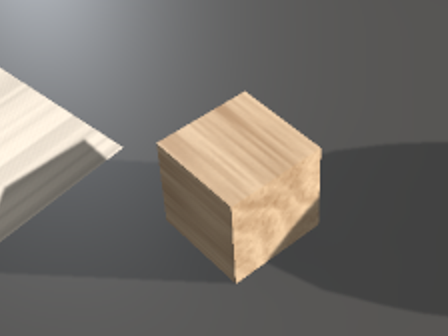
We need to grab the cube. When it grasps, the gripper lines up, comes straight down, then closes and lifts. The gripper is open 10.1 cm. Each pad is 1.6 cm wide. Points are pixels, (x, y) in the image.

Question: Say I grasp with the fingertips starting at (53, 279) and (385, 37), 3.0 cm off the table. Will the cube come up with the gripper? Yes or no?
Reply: No
